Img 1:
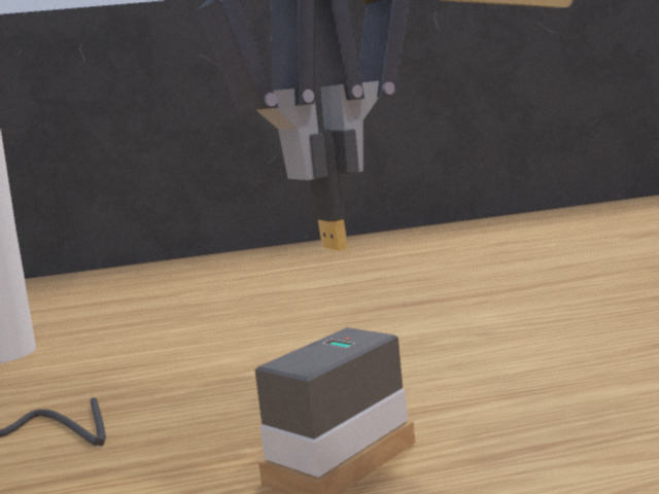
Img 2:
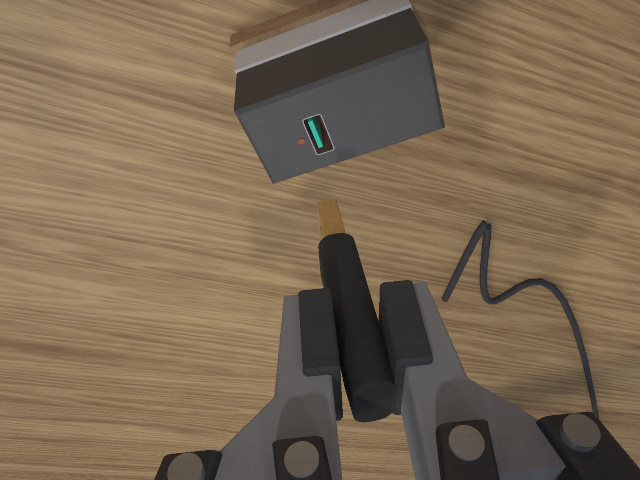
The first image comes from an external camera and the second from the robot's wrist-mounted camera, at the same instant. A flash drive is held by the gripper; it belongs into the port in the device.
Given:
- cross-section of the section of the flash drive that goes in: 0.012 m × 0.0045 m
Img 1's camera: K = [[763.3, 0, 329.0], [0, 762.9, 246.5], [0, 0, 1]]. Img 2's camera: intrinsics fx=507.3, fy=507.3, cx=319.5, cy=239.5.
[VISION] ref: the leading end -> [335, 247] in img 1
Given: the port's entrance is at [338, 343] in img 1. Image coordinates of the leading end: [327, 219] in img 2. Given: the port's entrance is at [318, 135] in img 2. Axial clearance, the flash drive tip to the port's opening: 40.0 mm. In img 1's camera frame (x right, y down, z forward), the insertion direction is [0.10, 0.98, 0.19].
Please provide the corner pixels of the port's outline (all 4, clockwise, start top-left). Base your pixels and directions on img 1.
[323, 343], [331, 339], [354, 343], [346, 347]

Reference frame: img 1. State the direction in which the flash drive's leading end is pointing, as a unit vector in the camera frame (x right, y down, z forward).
[0.15, 0.96, 0.24]

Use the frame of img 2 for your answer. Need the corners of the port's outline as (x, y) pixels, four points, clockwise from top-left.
[302, 120], [320, 114], [333, 149], [317, 154]

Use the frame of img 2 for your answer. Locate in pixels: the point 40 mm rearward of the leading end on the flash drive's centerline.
[365, 369]

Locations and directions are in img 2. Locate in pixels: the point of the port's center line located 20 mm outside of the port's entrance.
[324, 177]

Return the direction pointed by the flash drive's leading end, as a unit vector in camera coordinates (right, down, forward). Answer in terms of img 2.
[-0.15, -0.68, 0.72]

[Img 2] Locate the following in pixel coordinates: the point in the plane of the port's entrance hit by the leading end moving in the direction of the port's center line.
[315, 125]

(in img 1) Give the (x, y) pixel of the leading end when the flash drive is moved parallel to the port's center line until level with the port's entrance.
[345, 344]

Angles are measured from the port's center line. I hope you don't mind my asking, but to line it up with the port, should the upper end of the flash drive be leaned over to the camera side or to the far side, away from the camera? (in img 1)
Far side

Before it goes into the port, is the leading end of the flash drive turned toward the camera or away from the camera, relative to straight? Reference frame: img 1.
away

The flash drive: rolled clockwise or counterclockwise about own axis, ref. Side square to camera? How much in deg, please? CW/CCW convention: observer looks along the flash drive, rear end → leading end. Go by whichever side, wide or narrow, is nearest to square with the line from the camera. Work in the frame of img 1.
counterclockwise, 32°

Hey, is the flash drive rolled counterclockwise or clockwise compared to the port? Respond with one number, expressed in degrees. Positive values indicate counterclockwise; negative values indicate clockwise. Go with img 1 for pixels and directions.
-16

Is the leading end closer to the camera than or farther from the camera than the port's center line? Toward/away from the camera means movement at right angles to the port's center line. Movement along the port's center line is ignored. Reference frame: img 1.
closer
